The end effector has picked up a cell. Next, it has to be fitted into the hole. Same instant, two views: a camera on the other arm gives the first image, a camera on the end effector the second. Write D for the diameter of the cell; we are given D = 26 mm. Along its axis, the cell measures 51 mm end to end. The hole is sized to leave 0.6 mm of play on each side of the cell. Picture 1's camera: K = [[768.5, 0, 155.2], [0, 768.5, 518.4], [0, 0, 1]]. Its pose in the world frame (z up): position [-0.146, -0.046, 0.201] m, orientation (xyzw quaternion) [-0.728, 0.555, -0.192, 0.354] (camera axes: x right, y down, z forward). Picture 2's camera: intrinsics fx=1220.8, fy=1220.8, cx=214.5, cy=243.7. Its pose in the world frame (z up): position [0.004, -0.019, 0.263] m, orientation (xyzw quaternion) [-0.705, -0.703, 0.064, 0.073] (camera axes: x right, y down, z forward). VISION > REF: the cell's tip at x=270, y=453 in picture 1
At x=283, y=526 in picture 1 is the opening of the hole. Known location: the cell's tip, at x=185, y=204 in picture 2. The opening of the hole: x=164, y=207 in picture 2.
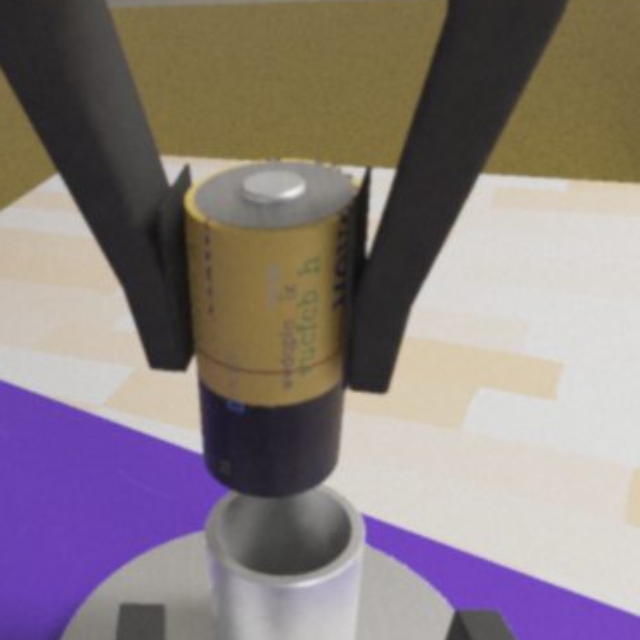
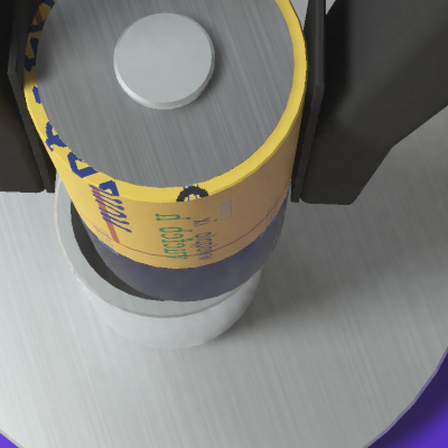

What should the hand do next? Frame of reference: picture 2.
Shift the cell 3 mm left and 3 mm toward the top of the picture. Then slide it straight in.
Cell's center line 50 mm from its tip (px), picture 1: x=272, y=191
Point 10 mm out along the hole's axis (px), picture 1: x=283, y=489
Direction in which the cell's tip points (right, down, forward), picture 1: [0.10, 0.70, 0.70]
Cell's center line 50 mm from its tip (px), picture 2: x=164, y=62
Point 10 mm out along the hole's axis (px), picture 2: x=162, y=191
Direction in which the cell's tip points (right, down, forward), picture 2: [0.01, 0.22, 0.97]
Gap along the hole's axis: 16 mm
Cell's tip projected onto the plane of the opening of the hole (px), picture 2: x=186, y=229
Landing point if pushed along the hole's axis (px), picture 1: x=271, y=514
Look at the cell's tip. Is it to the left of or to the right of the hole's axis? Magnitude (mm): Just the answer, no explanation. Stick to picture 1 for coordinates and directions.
Left, 2 mm
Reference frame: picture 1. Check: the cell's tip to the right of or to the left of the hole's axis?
Left
